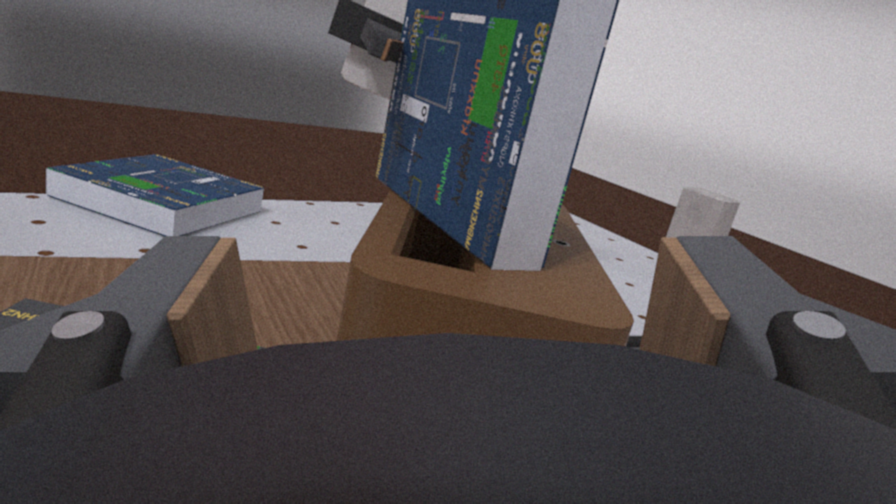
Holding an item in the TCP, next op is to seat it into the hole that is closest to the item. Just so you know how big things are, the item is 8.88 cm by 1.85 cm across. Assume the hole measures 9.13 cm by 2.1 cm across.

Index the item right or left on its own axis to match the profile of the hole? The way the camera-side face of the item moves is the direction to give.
left

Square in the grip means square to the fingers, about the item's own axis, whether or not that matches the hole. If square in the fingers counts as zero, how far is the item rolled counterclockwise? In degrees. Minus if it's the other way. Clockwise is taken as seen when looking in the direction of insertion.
29

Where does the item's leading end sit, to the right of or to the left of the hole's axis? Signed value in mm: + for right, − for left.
0

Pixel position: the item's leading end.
(446, 217)

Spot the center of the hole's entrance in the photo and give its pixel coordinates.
(445, 217)

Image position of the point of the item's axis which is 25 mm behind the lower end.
(462, 144)

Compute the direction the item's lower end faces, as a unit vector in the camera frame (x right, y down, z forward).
[-0.21, 0.93, 0.31]

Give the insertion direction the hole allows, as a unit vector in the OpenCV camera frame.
[-0.21, 0.93, 0.31]

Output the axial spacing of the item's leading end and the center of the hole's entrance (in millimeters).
0

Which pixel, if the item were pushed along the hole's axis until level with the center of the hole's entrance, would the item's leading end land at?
(445, 217)

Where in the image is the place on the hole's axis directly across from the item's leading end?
(445, 217)
